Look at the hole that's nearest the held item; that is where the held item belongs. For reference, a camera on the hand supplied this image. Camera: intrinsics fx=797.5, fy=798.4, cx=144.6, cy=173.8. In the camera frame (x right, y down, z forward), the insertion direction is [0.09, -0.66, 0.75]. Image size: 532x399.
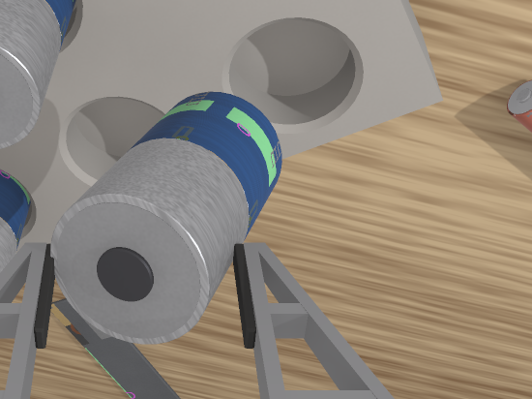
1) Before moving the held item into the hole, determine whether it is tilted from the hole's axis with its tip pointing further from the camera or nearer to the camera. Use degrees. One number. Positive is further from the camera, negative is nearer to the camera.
17
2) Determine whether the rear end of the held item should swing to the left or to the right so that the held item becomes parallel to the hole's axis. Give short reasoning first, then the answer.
Tip at x=218, y=152
50 mm back along its center line: x=147, y=245
If it were straight, that would be at x=212, y=305
The difference has a component of 61.2 px to the left
At about 4.84 px/mm, that's 61.2 / 4.84 = 12.6 mm
Its rear end leans asin(12.6 / 50) = 15° that way, so its tip points to the right
Final answer: right
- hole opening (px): x=291, y=79
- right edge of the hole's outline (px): x=355, y=76
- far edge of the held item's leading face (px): x=216, y=209
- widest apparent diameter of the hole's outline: 127 px
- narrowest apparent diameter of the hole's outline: 103 px
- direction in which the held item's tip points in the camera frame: [0.37, -0.40, 0.84]
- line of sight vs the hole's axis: 34 degrees
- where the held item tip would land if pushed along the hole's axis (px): x=221, y=78
